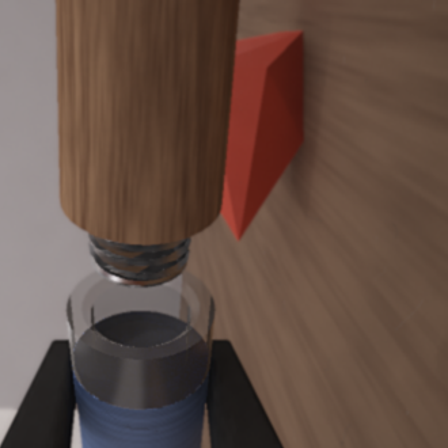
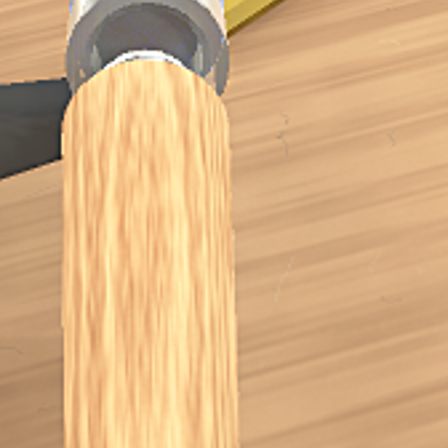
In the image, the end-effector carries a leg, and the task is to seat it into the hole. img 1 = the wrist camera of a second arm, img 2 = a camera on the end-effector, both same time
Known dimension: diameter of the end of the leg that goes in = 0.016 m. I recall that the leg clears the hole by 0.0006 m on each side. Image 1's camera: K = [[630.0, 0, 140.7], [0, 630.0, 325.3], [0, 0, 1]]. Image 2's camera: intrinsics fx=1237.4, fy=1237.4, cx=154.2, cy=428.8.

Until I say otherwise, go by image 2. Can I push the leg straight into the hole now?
Yes. It's lined up and straight, so slide it straight in.
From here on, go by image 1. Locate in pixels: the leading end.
[139, 258]
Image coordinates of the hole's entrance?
[140, 305]
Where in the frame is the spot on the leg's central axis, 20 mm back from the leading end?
[143, 140]
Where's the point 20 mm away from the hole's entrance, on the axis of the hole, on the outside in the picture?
[140, 203]
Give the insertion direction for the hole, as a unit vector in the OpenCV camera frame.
[0.00, 0.73, 0.68]
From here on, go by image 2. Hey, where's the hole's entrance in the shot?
[147, 65]
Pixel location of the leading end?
[144, 96]
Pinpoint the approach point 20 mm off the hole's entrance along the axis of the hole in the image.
[148, 130]
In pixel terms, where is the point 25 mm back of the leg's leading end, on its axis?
[146, 192]
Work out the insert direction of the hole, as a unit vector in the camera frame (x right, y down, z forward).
[-0.01, -0.68, 0.74]
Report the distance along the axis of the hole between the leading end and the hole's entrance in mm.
10 mm
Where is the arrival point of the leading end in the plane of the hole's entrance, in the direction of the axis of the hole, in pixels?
[144, 64]
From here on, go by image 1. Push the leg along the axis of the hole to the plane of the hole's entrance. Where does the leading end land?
[139, 307]
